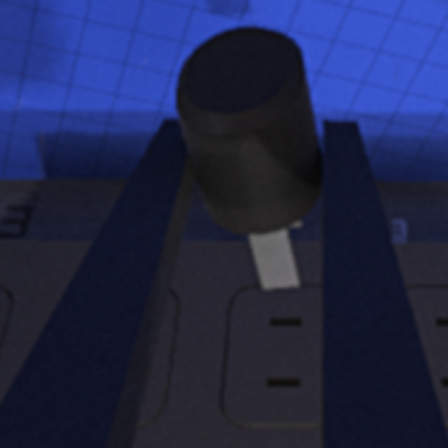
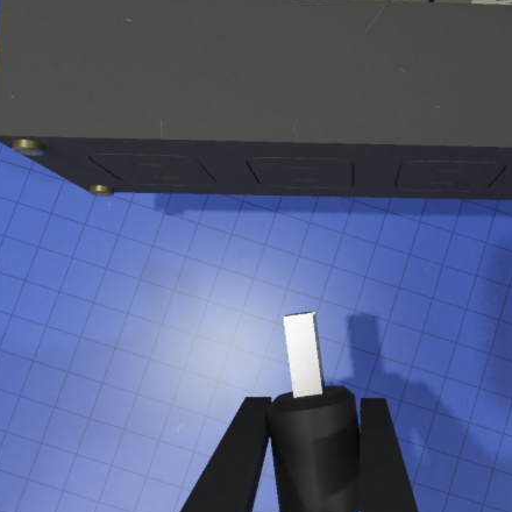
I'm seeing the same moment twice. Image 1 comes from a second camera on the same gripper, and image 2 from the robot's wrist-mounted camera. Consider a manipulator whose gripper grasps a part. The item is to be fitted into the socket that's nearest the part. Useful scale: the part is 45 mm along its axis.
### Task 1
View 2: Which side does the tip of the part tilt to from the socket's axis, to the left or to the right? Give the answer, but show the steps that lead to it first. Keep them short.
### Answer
Tip at (300, 312)
30 mm back along its center line: (316, 442)
If it were straight, that would be at (296, 445)
The difference has a component of 20.2 px to the right
At about 4.41 px/mm, that's 20.2 / 4.41 = 4.6 mm
Its rear end leans asin(4.6 / 30) = 9° that way, so its tip points to the left
=> Left

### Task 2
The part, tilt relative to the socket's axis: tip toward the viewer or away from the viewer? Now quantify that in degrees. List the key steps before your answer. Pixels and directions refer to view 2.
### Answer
Tip at (300, 312)
30 mm back along its center line: (316, 442)
If it were straight, that would be at (296, 445)
The difference has a component of 0.9 px away from the viewer
At about 0.64 px/mm, that's 0.9 / 0.64 = 1.4 mm
Its rear end leans asin(1.4 / 30) = 3° that way, so its tip points toward the viewer
=> Toward, 3°

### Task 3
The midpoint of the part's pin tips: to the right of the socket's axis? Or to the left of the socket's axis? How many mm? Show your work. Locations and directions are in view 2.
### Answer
Tip at (300, 312), socket at (303, 174)
Gap along the axis ≈ 32.8 mm
Pushed straight in, it lands at (303, 174)
Its miss has a component of 0.2 px to the right
Scale that way ≈ 4.24 px/mm
Offset = 0.2 / 4.24 = 0.0 mm
=> 0.0 mm
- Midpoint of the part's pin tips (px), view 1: (283, 254)
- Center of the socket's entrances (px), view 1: (284, 351)
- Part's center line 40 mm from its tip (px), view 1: (244, 93)
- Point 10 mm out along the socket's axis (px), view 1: (284, 324)
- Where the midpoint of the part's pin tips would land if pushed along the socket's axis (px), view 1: (284, 351)
